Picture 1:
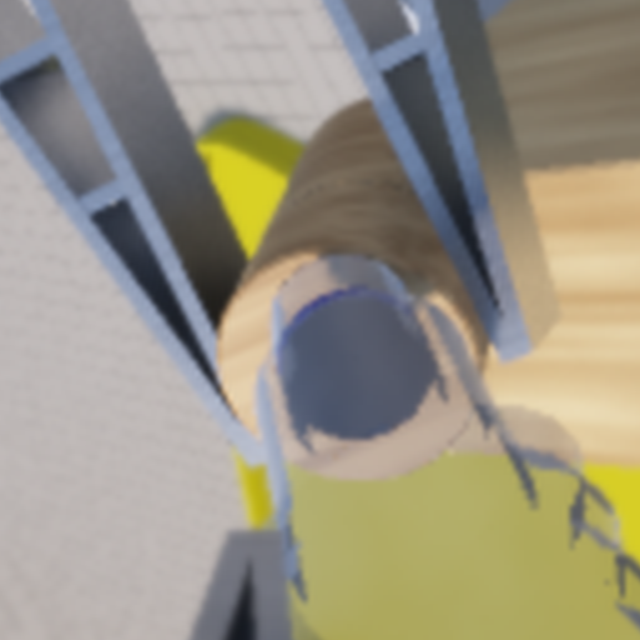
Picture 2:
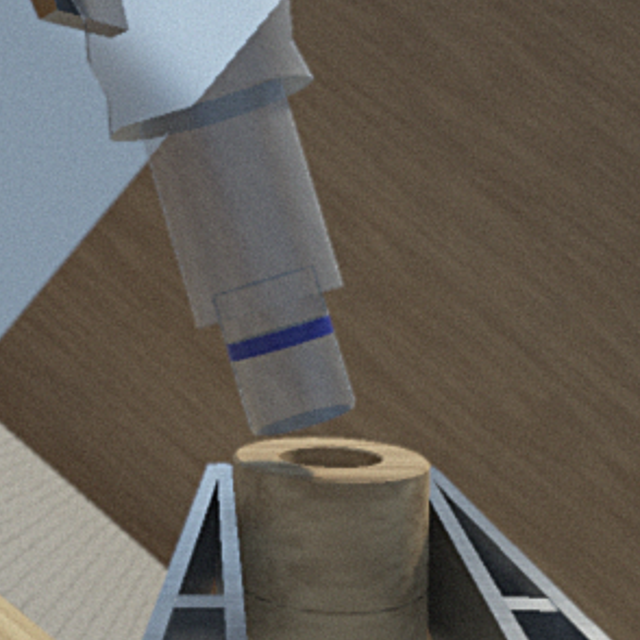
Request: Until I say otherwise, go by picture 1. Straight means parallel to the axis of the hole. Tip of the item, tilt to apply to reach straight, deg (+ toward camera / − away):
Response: 11°
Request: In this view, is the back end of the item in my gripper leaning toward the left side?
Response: No
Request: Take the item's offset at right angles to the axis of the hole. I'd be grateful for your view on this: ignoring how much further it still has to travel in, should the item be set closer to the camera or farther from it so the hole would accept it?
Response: farther
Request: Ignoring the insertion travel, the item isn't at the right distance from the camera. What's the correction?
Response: Move it farther from the camera.
